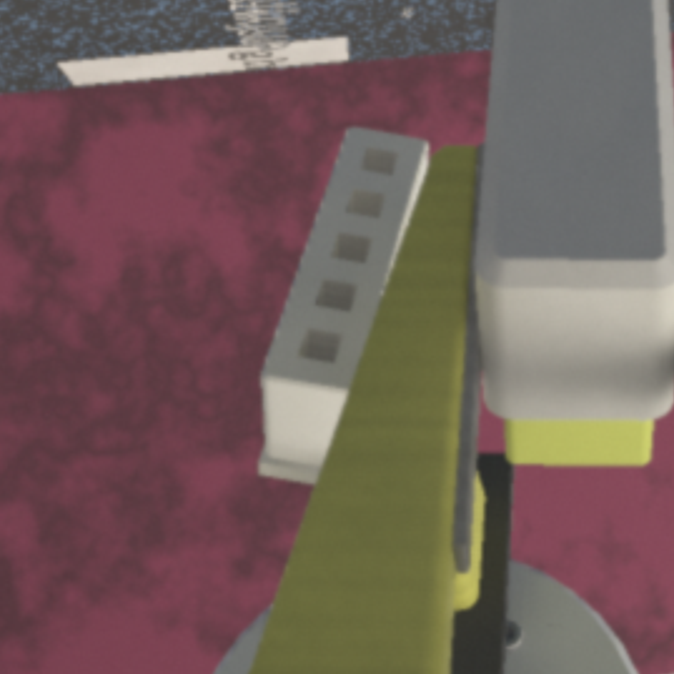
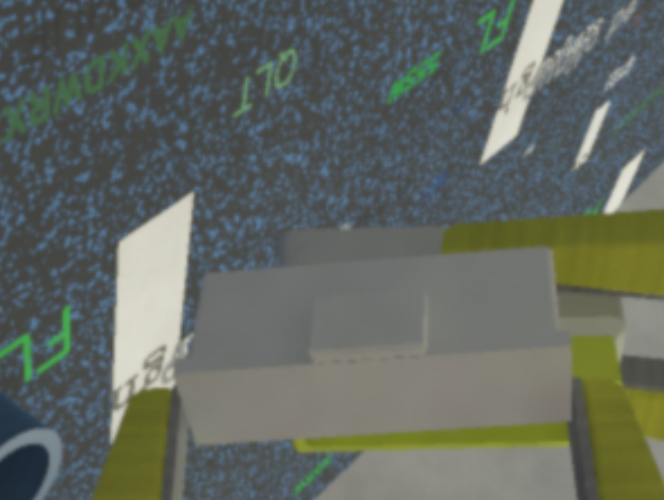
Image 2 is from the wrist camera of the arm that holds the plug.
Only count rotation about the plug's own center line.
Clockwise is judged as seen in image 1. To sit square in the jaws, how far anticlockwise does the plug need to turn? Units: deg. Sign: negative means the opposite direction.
6
